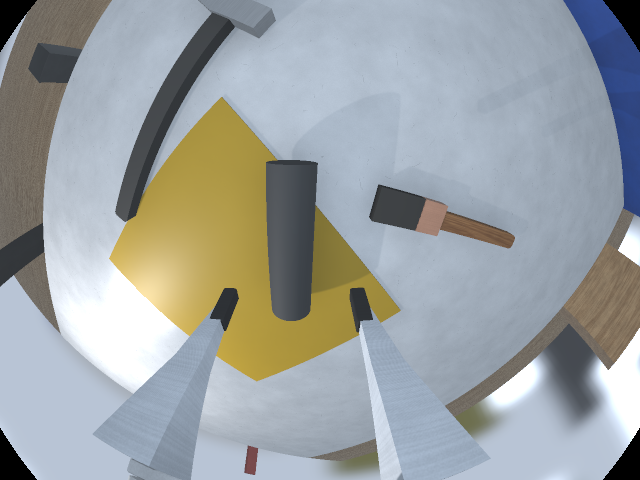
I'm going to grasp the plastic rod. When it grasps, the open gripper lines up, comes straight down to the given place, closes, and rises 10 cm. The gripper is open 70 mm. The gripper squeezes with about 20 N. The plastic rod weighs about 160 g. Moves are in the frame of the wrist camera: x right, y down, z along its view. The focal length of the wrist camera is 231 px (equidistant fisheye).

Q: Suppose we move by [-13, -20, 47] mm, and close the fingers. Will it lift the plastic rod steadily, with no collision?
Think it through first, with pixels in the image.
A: Open fingertips: [241, 257] and [326, 256]
Their height above the table: 37 mm
Way in: clear.
The fingers overlap it by 2 mm from their tips.
They meet a corner or a slope.
That's too steep for friction to hold.
Answer: No.

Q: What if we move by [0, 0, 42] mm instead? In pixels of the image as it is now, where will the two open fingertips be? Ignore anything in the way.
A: [255, 282] and [342, 281]

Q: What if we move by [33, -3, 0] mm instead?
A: [289, 290] and [400, 286]
